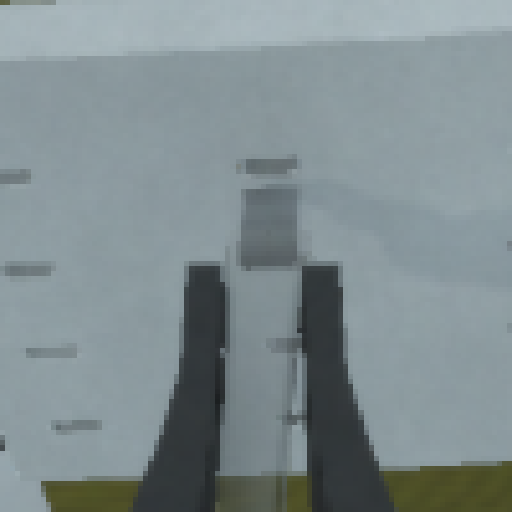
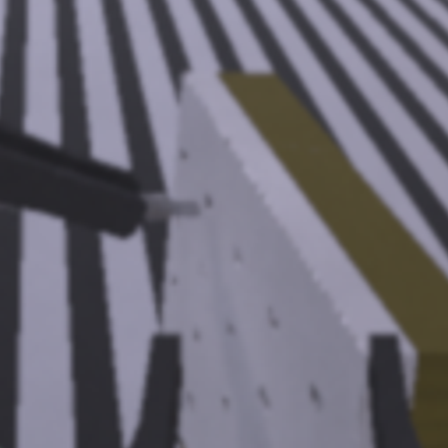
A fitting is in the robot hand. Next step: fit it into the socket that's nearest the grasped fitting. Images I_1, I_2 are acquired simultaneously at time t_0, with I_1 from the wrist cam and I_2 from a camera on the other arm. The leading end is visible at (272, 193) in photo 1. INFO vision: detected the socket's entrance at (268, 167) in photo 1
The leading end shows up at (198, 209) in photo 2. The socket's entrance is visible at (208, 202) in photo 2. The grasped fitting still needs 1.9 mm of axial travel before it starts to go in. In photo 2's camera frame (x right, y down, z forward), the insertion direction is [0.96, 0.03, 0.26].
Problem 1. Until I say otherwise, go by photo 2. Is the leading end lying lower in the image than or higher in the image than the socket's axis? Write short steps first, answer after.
Leading end at (198, 209), socket at (208, 202)
Gap along the axis ≈ 1.9 mm
Pushed straight in, it lands at (208, 209)
Its miss has a component of 7.3 px down in the image
Scale that way ≈ 5.13 px/mm
Offset = 7.3 / 5.13 = 1.4 mm
Answer: Lower

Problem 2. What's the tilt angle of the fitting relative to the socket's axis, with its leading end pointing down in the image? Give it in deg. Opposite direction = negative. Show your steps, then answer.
Leading end at (198, 209)
10 mm back along its center line: (148, 206)
If it were straight, that would be at (148, 210)
The difference has a component of 3.2 px up in the image
At about 5.18 px/mm, that's 3.2 / 5.18 = 0.6 mm
Its back end leans asin(0.6 / 10) = 3° that way, so its leading end points down in the image
Answer: 3
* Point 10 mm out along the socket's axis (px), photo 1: (267, 250)
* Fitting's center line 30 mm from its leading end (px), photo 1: (253, 452)
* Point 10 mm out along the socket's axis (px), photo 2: (158, 202)
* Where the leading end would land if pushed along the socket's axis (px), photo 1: (273, 177)

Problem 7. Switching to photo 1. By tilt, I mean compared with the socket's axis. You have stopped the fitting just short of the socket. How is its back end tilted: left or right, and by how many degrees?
Left, 3°

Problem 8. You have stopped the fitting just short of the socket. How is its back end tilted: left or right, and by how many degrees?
Left, 3°
